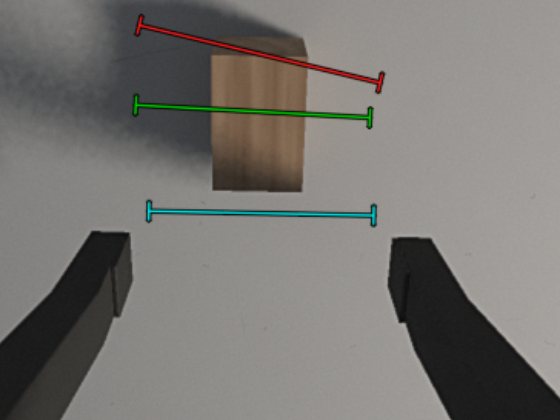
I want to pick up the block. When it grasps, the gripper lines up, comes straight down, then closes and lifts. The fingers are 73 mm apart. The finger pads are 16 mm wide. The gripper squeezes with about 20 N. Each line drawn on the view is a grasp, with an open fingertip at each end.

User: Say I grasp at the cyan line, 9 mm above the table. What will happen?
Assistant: The fingers miss it, and close on air.
